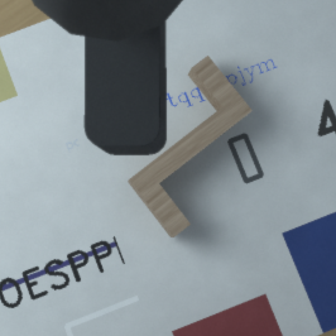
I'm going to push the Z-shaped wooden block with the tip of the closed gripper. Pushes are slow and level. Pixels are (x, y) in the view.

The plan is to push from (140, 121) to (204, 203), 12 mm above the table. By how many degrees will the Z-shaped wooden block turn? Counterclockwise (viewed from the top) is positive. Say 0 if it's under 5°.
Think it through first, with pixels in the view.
In the view, it goes mostly down.
The center of mass is at (189, 146).
The push's line passes left of the center of mass.
Pushing down, left of the center of mass, turns it counterclockwise.
Answer: 45
